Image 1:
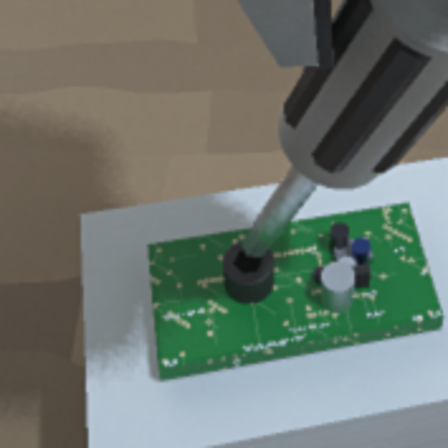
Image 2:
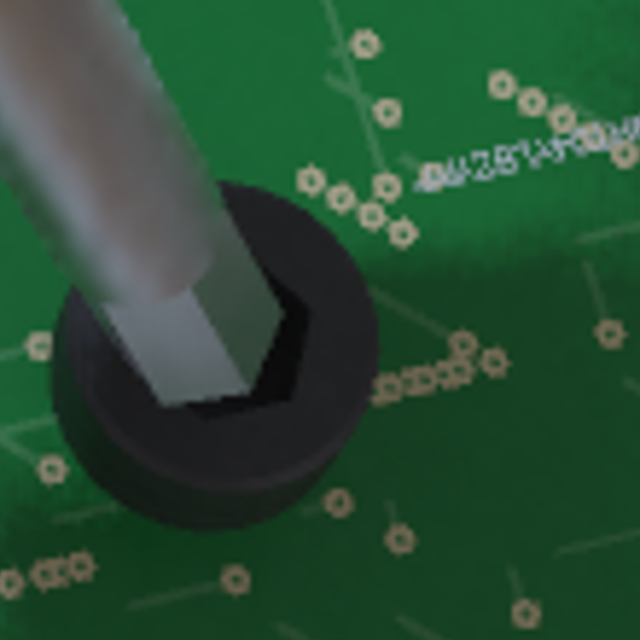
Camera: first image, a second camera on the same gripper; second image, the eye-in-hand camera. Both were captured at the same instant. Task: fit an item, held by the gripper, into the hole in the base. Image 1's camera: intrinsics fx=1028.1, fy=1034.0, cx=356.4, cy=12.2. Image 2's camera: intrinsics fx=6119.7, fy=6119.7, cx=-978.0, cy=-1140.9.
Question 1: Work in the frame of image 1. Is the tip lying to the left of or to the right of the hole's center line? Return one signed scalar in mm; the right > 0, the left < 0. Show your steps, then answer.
Tip at (254,245), hole at (248,261)
Gap along the axis ≈ 4.8 mm
Pushed straight in, it lands at (255,257)
Its miss has a component of 7.3 px to the right
Scale that way ≈ 4.7 px/mm
Offset = 7.3 / 4.7 = 1.6 mm
Answer: +1.6
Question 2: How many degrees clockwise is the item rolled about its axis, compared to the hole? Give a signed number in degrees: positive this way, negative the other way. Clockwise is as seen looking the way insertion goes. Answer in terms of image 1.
+9
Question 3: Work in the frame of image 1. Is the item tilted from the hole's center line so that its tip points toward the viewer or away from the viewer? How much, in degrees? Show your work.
Tip at (254,245)
50 mm back along its center line: (329,142)
If it were straight, that would be at (246,87)
The difference has a component of 48.5 px toward the viewer
At about 4.43 px/mm, that's 48.5 / 4.43 = 10.9 mm
Its top leans asin(10.9 / 50) = 13° that way, so its tip points away from the viewer
Answer: 13° away
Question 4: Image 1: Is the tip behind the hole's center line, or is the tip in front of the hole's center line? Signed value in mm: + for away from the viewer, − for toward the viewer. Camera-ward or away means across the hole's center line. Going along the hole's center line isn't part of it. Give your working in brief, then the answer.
Image 1: tip at (254,245), hole at (248,261)
Image 2: tip at (199,331), hole at (223,332)
Let g be the gap along the axis, d the offset away from image 1's camera, and s the offset to the right in image 1
s ≈ 1.6 mm
In image 1 it looks 3.2 mm out along the axis: 0.53 g + 0.85 d - 0.01 s = 3.2
In image 2 it looks -0.4 mm out along the axis: 0.23 g - 0.76 d - 0.61 s = -0.4
Solving: g = 4.9 mm, d = 0.7 mm
Answer: +0.7
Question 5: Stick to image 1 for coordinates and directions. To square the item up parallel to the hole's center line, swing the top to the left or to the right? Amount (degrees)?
16° left
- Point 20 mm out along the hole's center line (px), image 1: (244,206)
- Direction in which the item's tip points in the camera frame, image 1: [-0.34, 0.53, 0.78]
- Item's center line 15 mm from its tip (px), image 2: (101,163)
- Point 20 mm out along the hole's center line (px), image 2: (290,208)
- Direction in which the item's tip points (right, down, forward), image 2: [0.36, 0.55, 0.75]
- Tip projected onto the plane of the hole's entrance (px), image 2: (184,358)
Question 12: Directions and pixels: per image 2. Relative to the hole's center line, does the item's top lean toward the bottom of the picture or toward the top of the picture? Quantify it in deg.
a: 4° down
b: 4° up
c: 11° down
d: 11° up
d
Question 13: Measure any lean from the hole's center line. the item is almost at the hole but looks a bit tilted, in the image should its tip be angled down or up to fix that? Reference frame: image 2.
its tip should be angled up.
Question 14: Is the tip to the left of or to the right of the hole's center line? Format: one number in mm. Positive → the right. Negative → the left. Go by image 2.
-1.5
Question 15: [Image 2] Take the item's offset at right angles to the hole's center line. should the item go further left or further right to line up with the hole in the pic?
further right
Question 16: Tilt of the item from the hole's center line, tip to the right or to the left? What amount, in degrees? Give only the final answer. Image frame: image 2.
17° right
